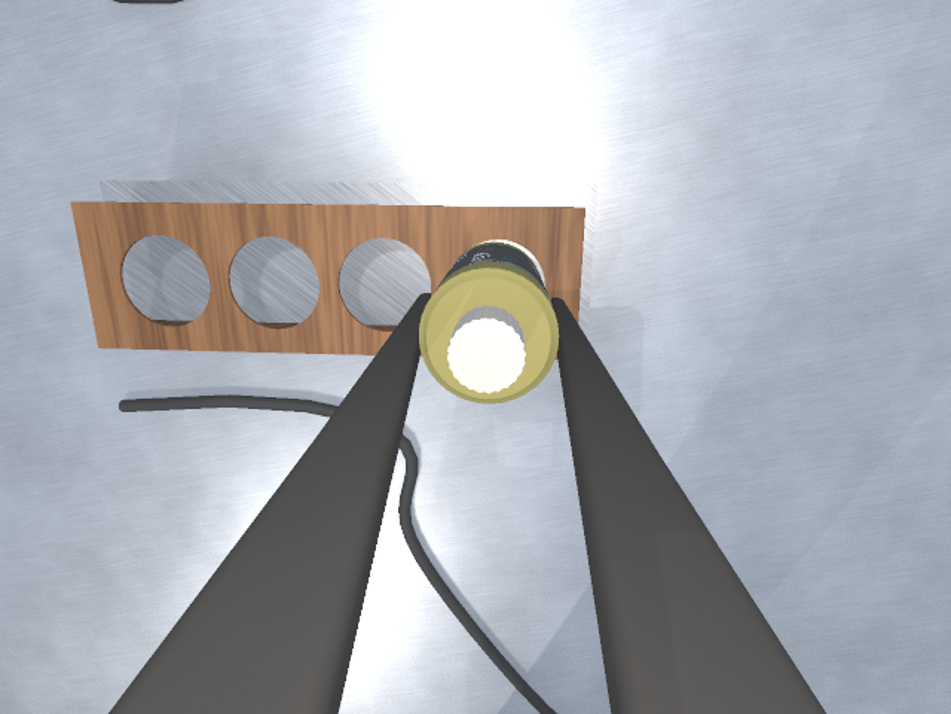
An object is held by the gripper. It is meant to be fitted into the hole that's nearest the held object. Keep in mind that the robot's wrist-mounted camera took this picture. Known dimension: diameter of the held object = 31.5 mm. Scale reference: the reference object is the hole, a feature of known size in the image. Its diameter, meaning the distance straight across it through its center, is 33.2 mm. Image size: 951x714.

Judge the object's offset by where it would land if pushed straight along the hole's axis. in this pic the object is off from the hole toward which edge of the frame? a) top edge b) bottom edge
a
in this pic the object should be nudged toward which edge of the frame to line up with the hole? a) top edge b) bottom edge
b
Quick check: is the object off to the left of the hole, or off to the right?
It's off to the left.
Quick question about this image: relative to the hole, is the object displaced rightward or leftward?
It's displaced leftward.
